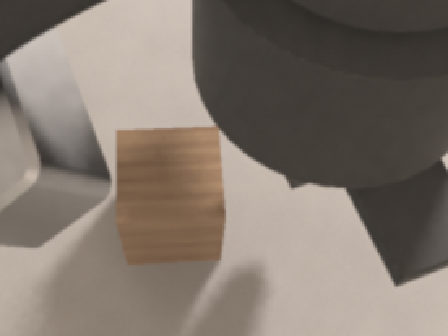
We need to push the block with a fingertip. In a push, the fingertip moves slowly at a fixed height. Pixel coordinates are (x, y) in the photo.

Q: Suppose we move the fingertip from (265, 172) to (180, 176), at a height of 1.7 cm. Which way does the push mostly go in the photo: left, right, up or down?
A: left

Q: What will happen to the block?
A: It slides, and turns counterclockwise by about 30° (seen from above).
